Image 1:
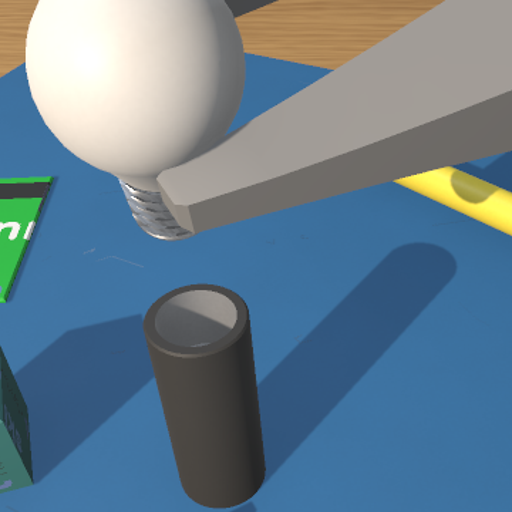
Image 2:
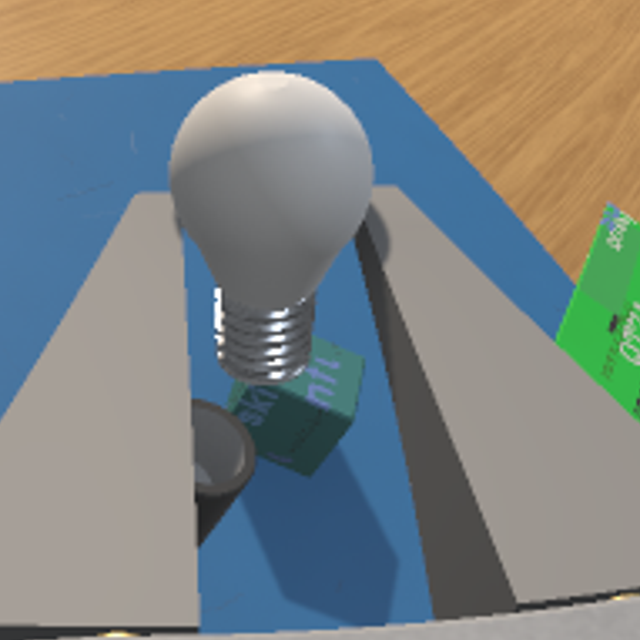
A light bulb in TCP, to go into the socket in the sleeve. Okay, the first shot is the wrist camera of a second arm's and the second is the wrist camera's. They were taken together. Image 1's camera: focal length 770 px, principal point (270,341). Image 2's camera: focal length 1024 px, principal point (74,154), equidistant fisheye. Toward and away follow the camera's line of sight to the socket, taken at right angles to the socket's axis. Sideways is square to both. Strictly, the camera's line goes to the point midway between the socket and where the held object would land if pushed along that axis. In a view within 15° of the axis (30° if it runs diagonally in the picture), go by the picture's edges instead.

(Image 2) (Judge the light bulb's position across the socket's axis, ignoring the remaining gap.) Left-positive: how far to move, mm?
0.7 mm
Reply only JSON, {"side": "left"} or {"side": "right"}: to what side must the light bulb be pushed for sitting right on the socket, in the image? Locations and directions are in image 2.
{"side": "left"}
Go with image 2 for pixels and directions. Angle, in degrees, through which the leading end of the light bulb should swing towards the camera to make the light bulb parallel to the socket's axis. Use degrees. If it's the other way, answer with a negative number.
-1
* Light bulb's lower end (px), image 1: (175,205)
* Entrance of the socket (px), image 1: (195,317)
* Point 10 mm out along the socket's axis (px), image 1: (188,274)
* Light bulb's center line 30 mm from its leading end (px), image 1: (138,68)
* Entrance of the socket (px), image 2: (202,444)
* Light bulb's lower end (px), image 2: (263,356)
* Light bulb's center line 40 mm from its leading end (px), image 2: (273,104)
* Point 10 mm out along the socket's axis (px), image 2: (224,409)
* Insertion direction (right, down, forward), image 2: [-0.25, 0.74, 0.63]
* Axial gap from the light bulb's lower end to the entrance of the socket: 23.8 mm
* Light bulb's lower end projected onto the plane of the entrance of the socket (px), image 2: (206,446)
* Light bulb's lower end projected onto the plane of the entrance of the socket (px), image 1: (194,314)
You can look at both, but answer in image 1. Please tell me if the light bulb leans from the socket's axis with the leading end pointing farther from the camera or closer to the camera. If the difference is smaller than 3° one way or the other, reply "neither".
Farther
